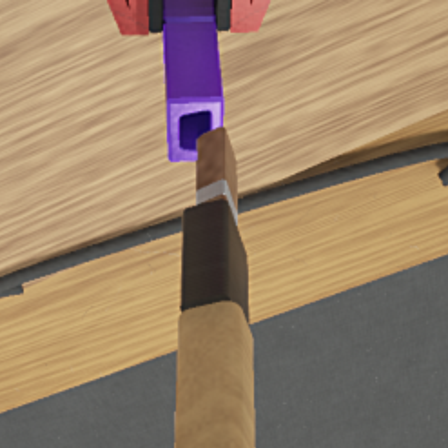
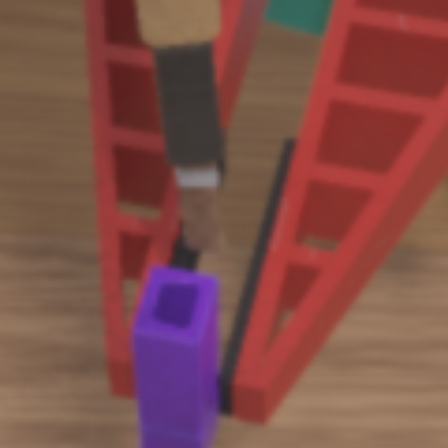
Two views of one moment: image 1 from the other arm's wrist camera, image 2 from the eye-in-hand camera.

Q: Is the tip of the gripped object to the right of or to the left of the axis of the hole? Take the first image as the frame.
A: right
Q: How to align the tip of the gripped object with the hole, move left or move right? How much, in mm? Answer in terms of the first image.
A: 2.2 mm left
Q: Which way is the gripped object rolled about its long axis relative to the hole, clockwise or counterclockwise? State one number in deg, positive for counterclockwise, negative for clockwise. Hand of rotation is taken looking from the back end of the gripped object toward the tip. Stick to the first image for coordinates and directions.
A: 18.2
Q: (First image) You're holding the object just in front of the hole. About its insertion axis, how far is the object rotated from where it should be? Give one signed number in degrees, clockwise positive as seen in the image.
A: -18.2°
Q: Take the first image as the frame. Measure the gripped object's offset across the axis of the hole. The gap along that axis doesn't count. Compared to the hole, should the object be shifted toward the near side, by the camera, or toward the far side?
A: Toward the far side, 2.8 mm.
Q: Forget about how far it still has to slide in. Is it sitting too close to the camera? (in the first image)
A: Yes
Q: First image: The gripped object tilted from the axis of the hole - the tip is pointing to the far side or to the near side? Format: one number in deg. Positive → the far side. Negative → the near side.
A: -1.0
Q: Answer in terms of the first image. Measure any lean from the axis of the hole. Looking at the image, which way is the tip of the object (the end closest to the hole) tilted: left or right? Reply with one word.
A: right
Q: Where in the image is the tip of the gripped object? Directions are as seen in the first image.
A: [216, 144]
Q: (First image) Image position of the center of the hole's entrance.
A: [195, 132]
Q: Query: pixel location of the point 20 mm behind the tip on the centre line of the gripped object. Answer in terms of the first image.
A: [216, 283]
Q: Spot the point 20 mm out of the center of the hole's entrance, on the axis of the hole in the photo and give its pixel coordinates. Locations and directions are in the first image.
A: [204, 257]
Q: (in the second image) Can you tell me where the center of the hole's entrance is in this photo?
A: [175, 302]
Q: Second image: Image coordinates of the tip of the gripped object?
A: [203, 235]
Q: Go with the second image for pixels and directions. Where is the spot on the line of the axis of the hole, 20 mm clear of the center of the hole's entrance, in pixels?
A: [169, 147]
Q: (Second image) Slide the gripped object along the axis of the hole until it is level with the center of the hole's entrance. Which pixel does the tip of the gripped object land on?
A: [204, 280]
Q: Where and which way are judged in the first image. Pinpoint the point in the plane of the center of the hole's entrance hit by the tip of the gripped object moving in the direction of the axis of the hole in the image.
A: [213, 107]
